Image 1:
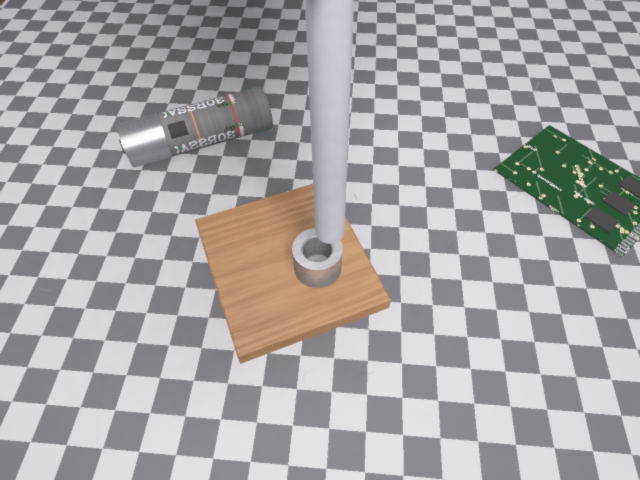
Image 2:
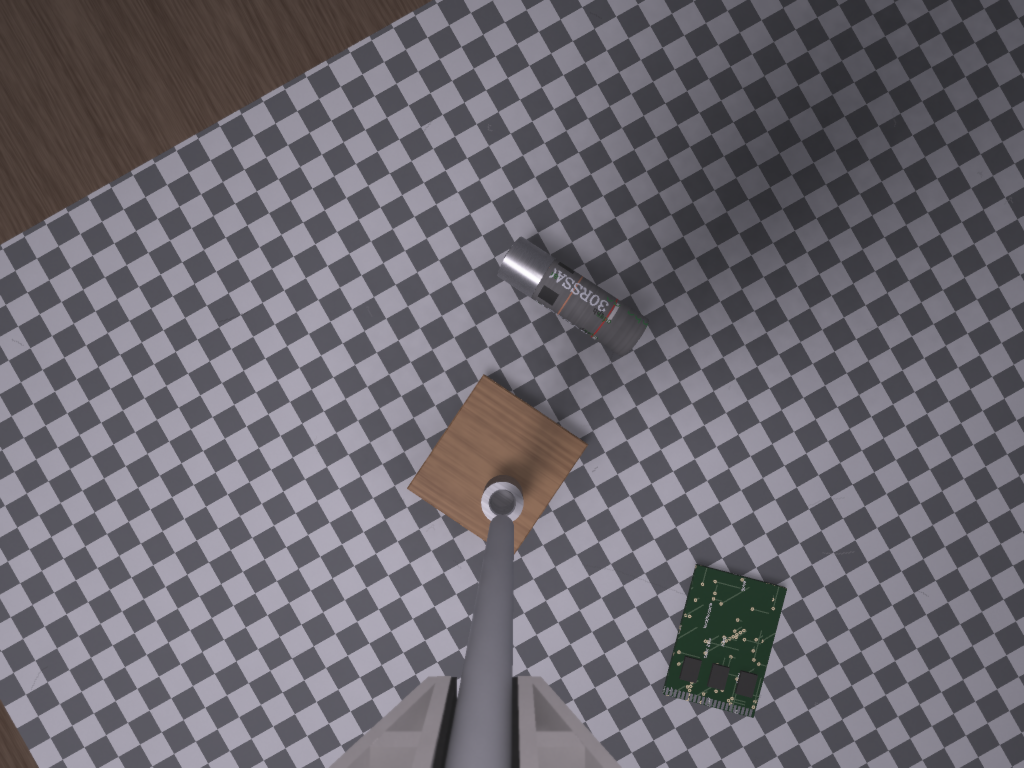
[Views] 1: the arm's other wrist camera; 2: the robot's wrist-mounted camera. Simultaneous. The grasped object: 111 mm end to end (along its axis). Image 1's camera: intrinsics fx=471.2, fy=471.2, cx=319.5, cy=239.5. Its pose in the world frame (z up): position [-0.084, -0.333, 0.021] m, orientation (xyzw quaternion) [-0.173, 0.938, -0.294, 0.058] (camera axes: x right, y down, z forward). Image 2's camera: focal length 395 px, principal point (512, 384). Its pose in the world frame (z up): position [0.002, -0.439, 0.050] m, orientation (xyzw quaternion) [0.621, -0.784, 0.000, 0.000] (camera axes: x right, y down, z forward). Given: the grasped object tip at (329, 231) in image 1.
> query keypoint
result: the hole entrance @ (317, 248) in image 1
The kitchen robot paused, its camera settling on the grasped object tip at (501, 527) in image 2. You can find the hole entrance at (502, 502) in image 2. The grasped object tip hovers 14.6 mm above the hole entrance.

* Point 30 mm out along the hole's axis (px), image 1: (316, 195)
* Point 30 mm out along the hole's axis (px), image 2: (500, 527)
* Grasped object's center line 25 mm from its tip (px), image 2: (499, 553)
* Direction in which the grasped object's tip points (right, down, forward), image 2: [0.01, 0.01, 1.00]
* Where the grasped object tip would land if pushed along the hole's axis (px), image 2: (502, 515)
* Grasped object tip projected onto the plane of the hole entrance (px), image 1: (329, 254)
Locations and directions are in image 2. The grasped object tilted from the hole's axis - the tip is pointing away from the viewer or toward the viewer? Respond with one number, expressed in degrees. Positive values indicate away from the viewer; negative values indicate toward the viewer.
0
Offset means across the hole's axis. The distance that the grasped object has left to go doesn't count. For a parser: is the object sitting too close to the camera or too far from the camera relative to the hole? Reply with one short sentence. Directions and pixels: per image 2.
It is too far from the camera.
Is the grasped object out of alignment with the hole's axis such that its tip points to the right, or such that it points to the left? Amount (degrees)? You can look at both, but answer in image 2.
Right, 1°
